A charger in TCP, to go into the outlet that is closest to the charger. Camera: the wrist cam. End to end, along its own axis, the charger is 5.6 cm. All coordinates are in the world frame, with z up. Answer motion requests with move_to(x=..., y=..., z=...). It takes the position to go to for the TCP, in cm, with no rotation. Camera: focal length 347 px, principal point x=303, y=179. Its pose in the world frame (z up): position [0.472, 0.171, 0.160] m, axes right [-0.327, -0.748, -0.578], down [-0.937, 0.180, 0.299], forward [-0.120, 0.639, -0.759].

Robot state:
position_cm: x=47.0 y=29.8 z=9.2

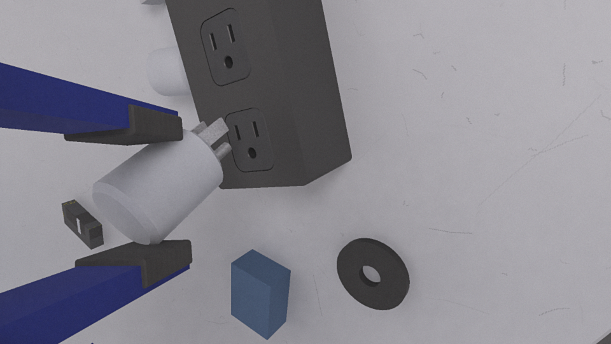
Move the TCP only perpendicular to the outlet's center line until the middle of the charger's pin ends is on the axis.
move_to(x=46.4, y=29.8, z=9.2)

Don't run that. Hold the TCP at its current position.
move_to(x=47.0, y=29.8, z=9.2)
